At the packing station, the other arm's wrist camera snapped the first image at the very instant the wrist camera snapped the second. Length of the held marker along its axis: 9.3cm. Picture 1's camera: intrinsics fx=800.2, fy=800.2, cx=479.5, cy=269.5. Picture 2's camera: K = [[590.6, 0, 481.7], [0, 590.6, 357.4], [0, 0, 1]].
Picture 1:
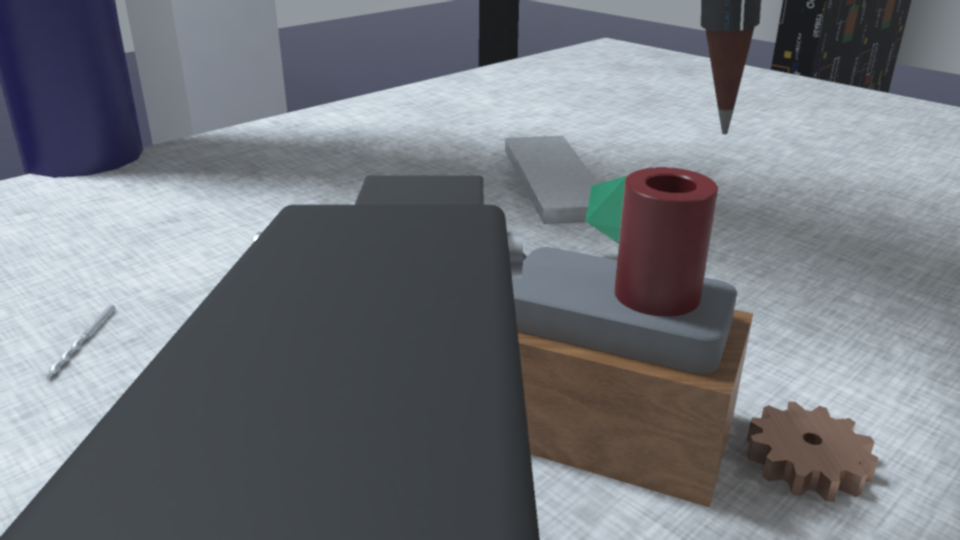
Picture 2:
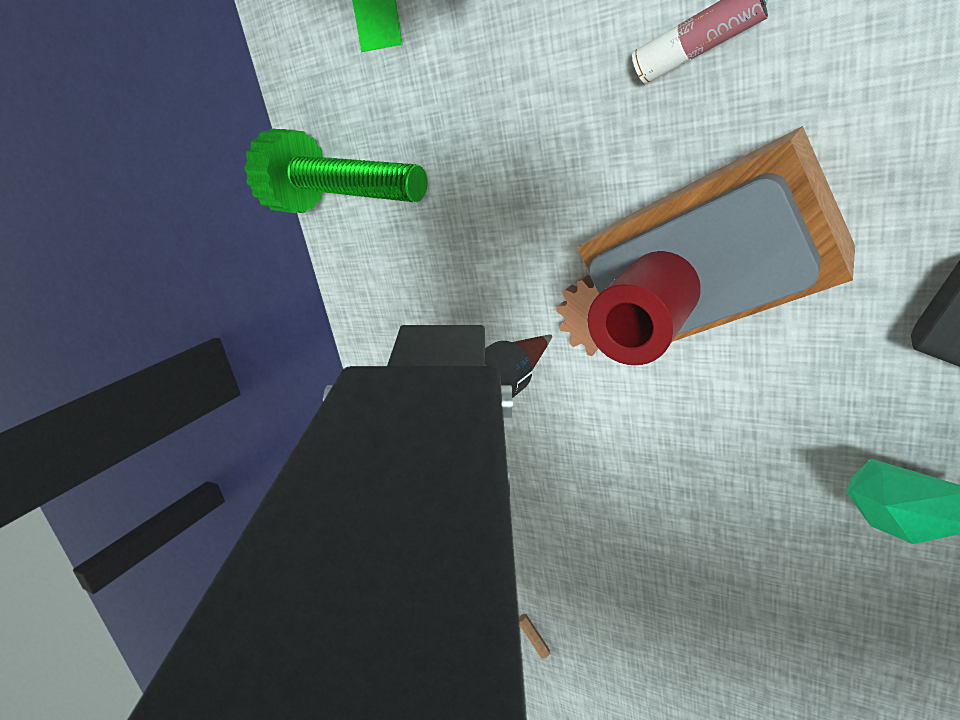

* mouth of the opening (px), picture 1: [671, 182]
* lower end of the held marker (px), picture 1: [724, 133]
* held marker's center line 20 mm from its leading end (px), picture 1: [727, 65]
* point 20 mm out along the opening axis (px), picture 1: [678, 122]
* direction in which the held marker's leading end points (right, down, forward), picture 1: [0.11, 0.86, 0.51]
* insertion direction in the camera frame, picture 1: [-0.01, 0.88, 0.47]
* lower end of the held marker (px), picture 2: [550, 336]
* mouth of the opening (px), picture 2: [628, 326]
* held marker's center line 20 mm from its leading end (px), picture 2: [524, 354]
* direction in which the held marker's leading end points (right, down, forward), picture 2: [0.48, -0.30, 0.83]
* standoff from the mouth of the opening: 22.0 mm
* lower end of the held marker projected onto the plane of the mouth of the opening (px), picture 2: [576, 313]
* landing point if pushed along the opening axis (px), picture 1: [713, 203]
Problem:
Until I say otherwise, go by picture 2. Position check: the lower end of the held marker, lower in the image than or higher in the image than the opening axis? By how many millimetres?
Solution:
0.7 mm higher
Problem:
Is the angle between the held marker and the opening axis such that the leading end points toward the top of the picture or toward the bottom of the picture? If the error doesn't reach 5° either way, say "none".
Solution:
down
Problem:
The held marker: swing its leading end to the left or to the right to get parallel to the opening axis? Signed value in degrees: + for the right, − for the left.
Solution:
+1
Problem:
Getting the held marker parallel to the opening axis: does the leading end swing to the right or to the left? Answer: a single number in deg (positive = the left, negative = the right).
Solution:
-1
